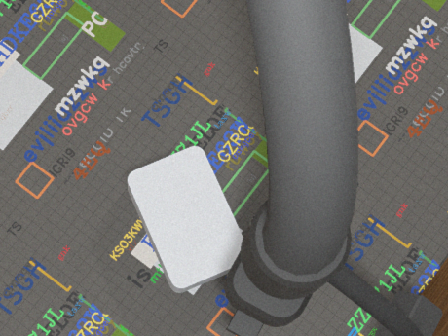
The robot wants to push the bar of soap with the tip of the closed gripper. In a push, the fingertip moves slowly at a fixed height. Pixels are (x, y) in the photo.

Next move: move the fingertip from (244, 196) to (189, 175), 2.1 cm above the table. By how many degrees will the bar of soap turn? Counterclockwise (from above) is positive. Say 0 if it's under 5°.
23

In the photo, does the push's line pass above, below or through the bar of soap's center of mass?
Above it

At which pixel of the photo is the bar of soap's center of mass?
(187, 219)
